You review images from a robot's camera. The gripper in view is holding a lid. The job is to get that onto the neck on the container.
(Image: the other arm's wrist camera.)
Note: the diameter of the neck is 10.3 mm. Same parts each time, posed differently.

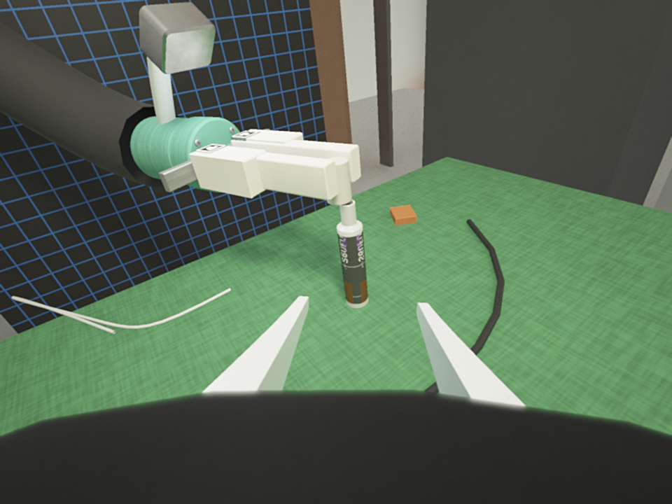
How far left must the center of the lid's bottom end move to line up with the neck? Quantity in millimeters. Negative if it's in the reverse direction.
-4.8

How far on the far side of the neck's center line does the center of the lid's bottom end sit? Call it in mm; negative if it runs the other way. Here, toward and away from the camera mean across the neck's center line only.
1.4

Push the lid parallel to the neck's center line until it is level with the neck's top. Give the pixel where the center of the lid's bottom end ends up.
(339, 202)

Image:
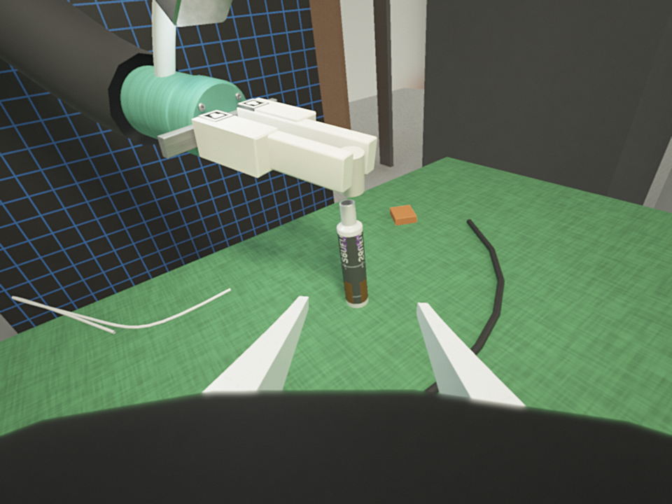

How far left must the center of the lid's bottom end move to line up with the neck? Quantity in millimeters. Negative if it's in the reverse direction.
3.7

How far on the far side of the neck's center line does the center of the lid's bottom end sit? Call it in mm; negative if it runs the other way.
-0.3

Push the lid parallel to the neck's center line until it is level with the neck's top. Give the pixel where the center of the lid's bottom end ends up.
(352, 202)

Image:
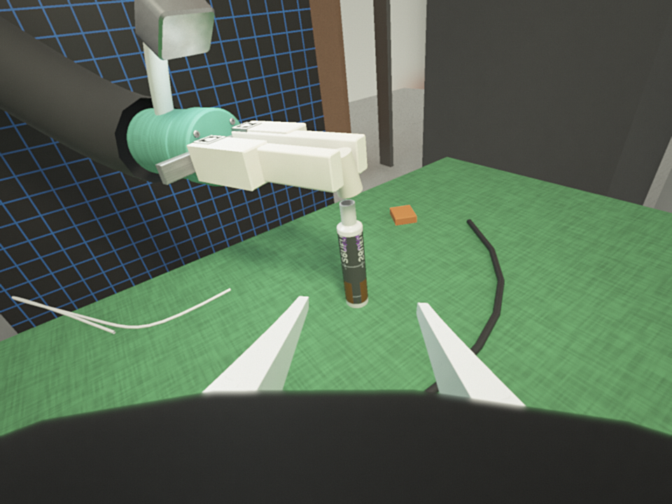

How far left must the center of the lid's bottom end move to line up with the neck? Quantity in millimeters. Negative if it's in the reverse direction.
2.8

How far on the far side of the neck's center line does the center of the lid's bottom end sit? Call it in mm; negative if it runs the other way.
-4.4

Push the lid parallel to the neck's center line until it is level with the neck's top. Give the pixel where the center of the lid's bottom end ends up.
(351, 205)

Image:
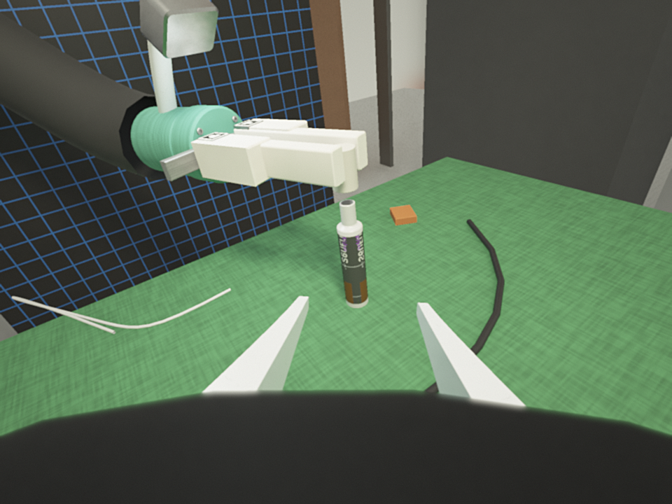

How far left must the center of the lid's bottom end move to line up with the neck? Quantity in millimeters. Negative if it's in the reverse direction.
0.0

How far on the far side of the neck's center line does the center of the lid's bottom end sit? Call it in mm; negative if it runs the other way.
0.0

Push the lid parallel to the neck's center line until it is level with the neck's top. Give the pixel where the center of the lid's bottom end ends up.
(347, 202)

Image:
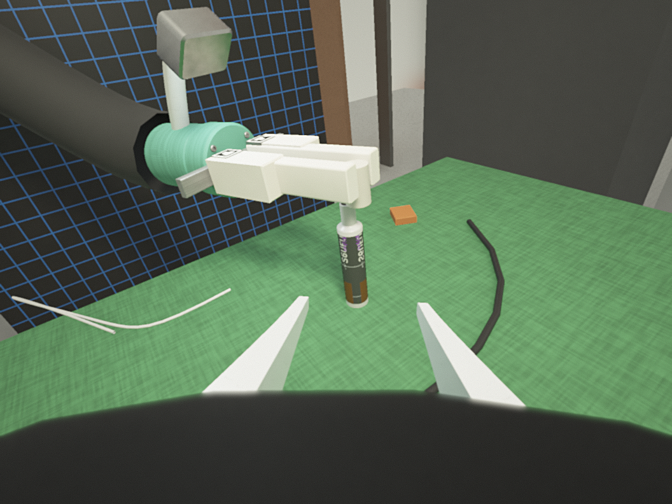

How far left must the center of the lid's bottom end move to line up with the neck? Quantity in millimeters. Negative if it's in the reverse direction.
7.5

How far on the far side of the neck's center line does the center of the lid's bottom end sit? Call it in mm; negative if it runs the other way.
-3.0

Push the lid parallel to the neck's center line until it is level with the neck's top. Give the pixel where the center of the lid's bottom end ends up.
(358, 203)

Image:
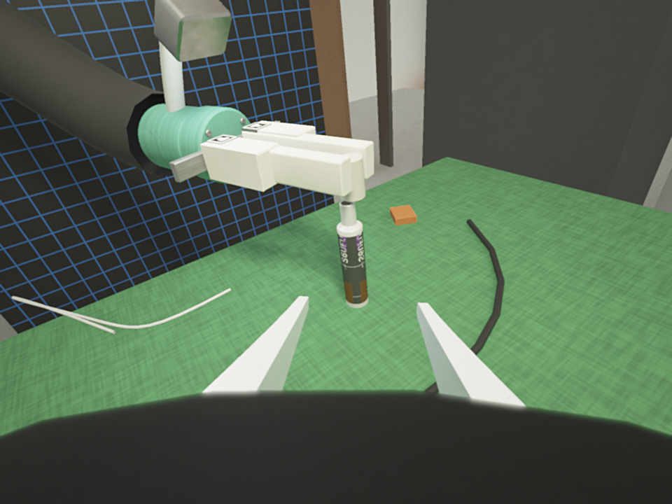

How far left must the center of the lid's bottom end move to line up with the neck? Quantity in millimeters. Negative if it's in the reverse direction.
4.3

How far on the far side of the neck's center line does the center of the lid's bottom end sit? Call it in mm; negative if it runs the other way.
1.6

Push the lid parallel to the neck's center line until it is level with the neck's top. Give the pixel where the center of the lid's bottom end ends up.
(353, 201)

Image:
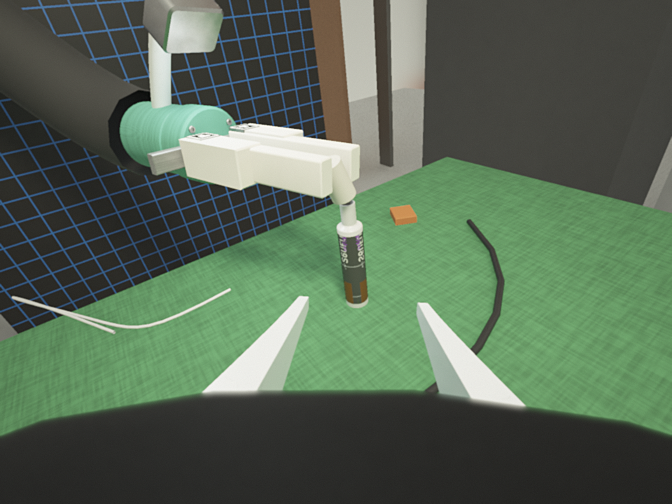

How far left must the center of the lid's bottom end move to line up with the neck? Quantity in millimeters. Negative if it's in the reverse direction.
-1.3

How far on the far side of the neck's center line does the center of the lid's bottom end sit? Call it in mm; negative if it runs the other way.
-1.3

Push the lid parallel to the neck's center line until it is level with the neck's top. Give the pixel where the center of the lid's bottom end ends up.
(345, 203)

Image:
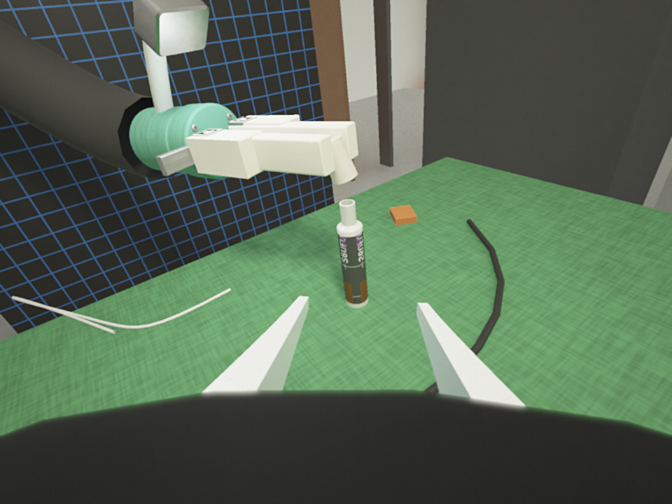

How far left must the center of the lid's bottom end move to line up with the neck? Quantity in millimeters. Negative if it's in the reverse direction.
1.0

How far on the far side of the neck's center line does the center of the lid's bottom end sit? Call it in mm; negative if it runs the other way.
4.9

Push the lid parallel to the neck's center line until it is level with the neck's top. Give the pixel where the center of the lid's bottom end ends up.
(348, 199)
